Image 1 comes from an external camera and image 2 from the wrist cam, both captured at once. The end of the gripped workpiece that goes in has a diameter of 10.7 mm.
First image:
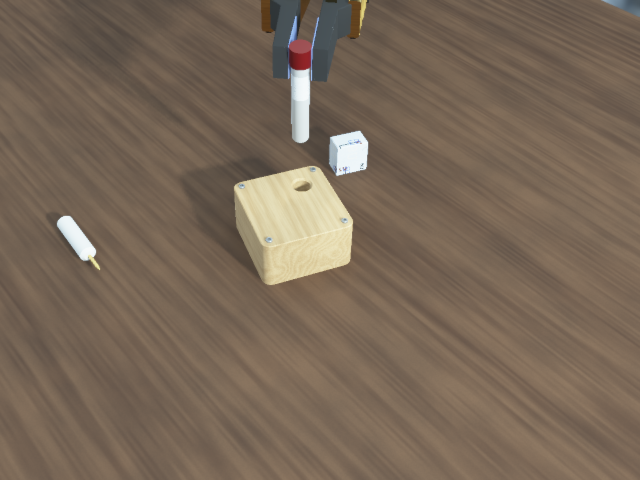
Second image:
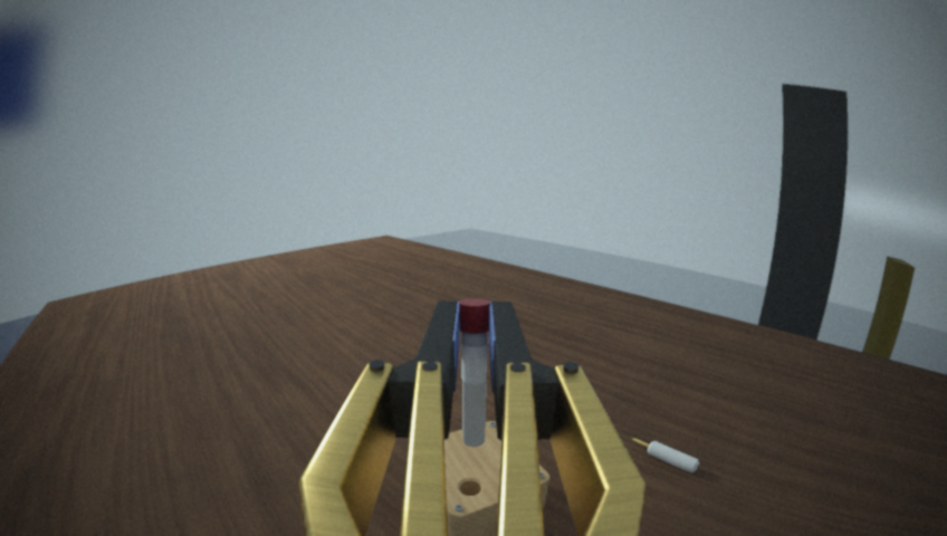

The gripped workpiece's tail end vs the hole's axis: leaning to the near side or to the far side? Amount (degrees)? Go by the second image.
6 degrees to the far side
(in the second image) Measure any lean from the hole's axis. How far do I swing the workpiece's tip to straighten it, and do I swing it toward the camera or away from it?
6°, away from the camera
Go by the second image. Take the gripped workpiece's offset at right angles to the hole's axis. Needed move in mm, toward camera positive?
-2.6 mm
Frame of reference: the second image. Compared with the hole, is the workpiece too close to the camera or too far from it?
Too close
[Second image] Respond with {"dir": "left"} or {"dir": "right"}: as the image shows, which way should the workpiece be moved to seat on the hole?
{"dir": "left"}
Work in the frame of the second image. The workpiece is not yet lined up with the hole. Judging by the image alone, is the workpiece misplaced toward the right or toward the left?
Toward the right
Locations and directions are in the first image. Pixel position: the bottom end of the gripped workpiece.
[300, 137]
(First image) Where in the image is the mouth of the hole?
[301, 184]
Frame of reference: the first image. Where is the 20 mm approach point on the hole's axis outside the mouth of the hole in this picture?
[302, 160]
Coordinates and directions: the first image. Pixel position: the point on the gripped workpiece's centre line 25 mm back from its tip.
[300, 107]
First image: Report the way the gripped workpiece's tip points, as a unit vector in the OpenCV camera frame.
[-0.02, 0.64, 0.77]
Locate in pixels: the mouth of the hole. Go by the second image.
[470, 486]
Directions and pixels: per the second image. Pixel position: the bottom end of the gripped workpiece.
[473, 441]
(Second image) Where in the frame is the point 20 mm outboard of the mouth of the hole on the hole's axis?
[470, 461]
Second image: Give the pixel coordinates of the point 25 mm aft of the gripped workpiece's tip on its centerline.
[474, 396]
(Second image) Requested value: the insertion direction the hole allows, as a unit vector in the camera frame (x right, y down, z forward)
[-0.01, 0.96, 0.26]
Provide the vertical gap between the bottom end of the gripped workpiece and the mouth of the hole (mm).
36.4
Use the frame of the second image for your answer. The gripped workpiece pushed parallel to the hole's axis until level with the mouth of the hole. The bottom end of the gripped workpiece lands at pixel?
[473, 490]
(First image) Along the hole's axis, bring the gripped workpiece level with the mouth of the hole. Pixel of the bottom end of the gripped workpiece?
[300, 182]
